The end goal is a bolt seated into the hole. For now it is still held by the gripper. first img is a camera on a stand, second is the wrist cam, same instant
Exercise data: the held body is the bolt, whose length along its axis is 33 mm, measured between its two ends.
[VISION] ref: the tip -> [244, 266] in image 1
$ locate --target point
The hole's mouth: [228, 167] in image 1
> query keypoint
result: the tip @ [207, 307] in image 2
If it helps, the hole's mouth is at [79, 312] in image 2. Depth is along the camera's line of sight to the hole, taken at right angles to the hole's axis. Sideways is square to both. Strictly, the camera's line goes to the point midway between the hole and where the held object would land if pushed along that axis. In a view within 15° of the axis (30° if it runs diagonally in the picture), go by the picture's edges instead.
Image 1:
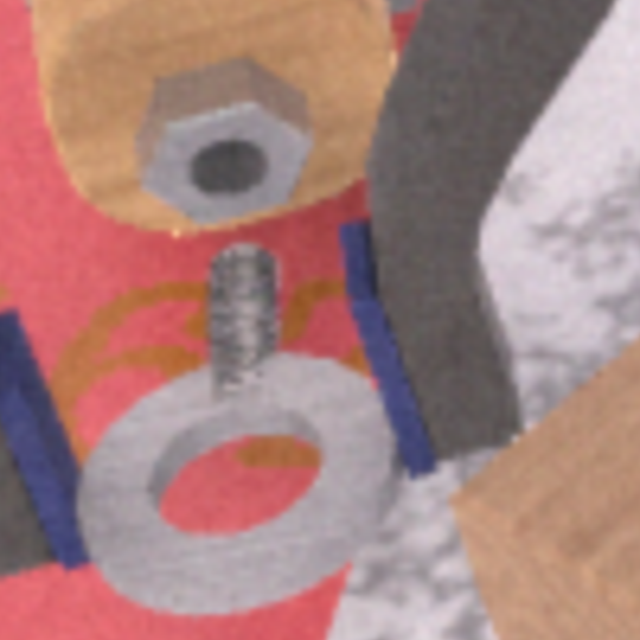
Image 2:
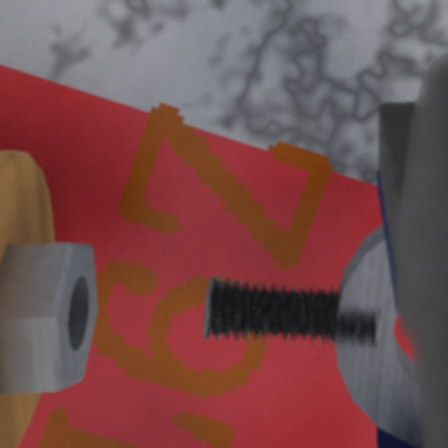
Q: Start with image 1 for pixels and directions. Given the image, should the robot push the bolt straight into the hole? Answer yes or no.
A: No. Tilt the bolt's tail end 6 deg to the right, pivoting on its tip. Then guide it straight in.
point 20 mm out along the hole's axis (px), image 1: [256, 354]
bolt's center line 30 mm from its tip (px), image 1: [240, 569]
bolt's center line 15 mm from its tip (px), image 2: [384, 318]
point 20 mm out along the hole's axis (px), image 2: [316, 303]
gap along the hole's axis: 10.8 mm
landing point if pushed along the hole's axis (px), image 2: [78, 312]
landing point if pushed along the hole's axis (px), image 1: [229, 167]
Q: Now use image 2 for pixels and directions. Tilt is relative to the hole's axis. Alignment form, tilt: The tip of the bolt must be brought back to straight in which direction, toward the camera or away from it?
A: The tip must be brought back 3° away from the camera.
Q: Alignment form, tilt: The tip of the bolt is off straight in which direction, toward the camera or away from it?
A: The tip is off straight by 3° toward the camera.
